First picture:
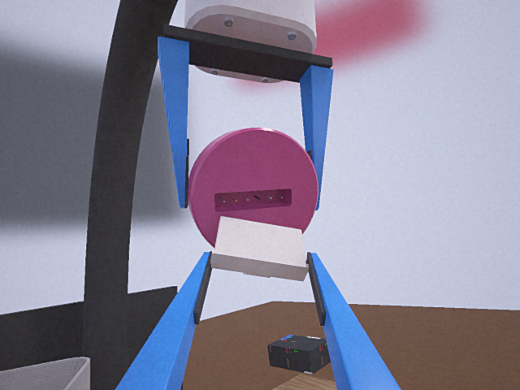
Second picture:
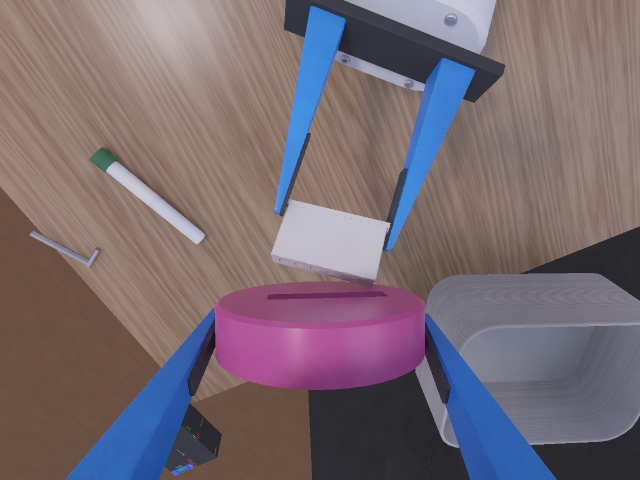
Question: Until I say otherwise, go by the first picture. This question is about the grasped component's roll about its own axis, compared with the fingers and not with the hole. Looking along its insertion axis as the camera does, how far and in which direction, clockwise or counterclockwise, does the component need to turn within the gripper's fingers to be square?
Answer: It needs to turn 12° counterclockwise in the fingers.

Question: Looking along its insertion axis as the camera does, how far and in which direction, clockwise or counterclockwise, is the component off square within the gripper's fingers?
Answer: It's 12° clockwise off square in the fingers.

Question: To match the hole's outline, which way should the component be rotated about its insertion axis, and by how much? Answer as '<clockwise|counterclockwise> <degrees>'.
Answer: counterclockwise 8

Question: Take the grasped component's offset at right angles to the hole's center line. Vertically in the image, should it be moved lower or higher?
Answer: Higher

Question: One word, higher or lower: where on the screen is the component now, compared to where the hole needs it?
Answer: lower

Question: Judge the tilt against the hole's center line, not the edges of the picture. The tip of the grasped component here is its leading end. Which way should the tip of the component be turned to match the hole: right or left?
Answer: Left

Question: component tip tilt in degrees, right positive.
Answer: 18

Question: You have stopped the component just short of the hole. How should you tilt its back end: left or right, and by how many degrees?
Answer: Right, 18°

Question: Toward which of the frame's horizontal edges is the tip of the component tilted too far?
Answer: Toward the top edge

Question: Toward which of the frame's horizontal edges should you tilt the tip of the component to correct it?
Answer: Toward the bottom edge
